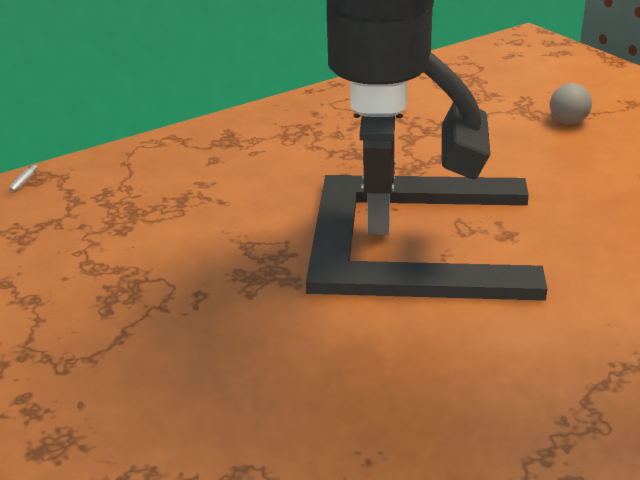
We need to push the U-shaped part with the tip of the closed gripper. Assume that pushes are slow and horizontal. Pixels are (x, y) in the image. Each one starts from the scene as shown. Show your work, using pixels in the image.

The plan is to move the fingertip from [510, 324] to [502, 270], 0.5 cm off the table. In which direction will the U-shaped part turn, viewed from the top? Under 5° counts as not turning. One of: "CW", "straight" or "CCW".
Center of mass: [403, 230]
Looking along the push, its line passes 7.3 cm right of the center of mass.
Pushing on the right turns it counterclockwise.
Answer: CCW

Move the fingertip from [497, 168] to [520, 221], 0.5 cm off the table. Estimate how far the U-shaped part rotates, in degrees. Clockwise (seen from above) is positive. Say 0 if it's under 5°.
Center of mass: [403, 230]
Looking along the push, its line passes 9.3 cm left of the center of mass.
Pushing on the left turns it clockwise.
Answer: 24

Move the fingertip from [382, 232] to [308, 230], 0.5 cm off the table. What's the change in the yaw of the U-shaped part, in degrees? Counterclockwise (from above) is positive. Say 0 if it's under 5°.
Center of mass: [403, 230]
Looking along the push, its line passes 0.3 cm left of the center of mass.
That leaves almost no lever to turn it.
Answer: 0

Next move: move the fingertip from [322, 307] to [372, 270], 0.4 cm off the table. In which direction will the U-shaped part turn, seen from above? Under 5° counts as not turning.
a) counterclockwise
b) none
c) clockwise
Center of mass: [403, 230]
Looking along the push, its line passes 1.3 cm right of the center of mass.
The fingertip meets that side 35° from head-on, so it slides along it, and the force ends up near the center of mass.
Answer: b

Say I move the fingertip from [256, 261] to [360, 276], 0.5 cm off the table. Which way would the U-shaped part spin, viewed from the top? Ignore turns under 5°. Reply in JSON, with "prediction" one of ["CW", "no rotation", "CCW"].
Center of mass: [403, 230]
Looking along the push, its line passes 6.8 cm right of the center of mass.
Pushing on the right turns it counterclockwise.
Answer: {"prediction": "CCW"}
